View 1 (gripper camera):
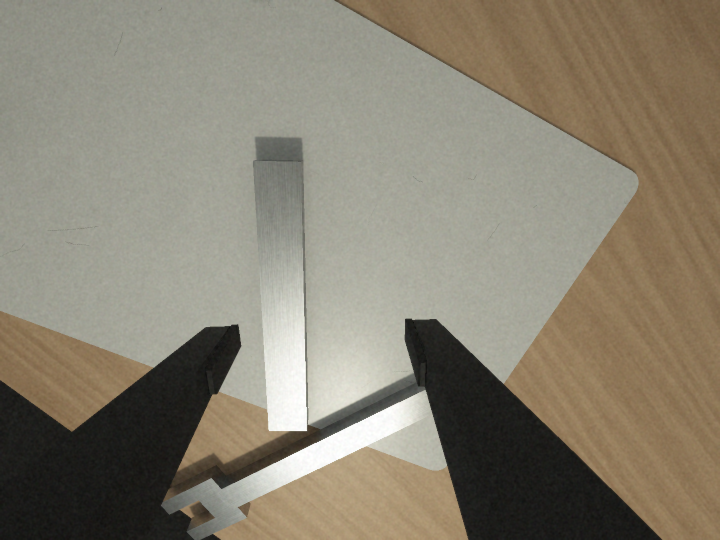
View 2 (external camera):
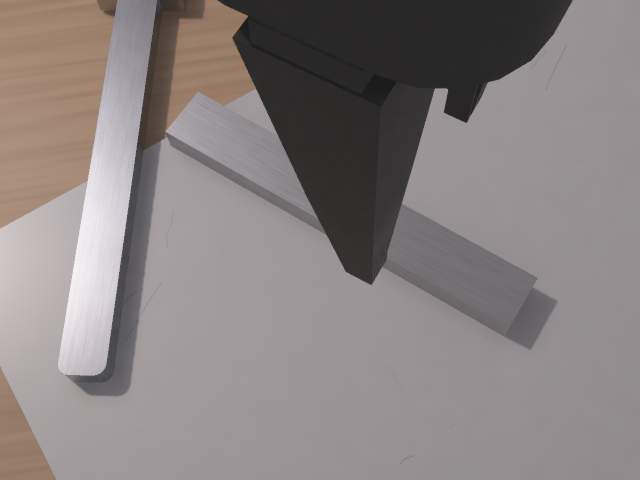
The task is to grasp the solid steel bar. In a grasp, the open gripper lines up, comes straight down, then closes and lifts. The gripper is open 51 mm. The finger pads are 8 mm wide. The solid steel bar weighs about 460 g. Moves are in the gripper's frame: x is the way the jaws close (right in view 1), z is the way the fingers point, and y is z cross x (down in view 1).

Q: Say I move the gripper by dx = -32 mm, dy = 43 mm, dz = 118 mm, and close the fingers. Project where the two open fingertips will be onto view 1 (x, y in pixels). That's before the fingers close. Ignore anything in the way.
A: (244, 308) and (326, 305)

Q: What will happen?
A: It's held firmly, and lifts cleanly.
